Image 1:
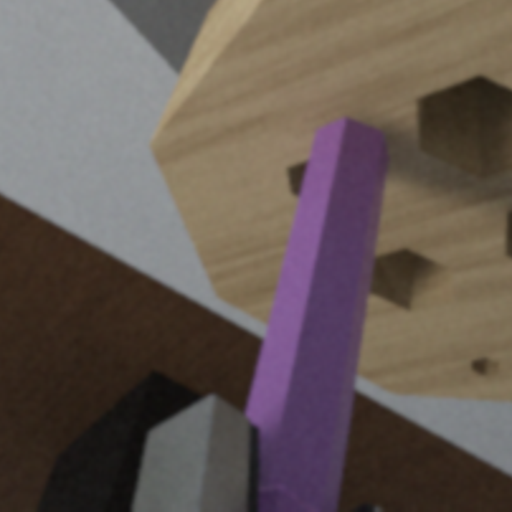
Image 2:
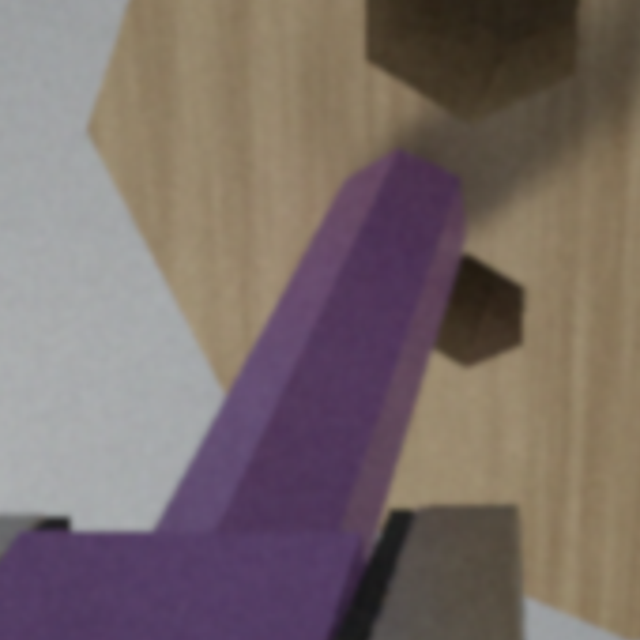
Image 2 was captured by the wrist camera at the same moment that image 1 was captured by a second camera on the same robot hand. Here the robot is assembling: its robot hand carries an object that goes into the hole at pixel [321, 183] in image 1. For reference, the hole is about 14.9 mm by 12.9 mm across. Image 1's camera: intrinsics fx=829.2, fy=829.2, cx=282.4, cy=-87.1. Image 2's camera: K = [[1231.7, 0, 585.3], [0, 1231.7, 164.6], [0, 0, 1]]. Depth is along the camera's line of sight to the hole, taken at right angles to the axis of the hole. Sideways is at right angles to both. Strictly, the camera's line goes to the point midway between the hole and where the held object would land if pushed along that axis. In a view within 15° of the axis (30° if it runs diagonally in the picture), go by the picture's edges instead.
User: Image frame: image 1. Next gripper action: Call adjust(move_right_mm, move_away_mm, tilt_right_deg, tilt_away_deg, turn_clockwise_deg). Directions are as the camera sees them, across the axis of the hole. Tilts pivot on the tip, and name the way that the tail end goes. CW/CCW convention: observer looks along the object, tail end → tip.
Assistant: adjust(-4.5, 13.3, 1, -3, 5)
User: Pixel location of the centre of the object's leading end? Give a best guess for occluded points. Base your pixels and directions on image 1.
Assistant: [352, 144]
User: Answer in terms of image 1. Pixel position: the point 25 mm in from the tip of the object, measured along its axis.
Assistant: [328, 264]
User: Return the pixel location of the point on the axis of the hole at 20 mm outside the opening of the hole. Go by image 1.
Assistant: [302, 273]
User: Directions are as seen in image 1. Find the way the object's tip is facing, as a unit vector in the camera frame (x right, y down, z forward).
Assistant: [0.22, -0.56, 0.80]
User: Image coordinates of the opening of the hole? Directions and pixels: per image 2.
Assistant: [467, 312]
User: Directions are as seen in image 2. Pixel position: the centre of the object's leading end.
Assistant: [405, 209]
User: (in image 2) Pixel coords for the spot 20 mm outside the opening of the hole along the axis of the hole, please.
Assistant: [432, 410]
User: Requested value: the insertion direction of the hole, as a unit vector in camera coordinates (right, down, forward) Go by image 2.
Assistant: [0.08, -0.37, 0.93]
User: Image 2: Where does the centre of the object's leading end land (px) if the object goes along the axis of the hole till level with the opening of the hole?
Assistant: [406, 207]
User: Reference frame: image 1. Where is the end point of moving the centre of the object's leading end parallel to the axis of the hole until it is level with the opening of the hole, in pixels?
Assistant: [353, 142]
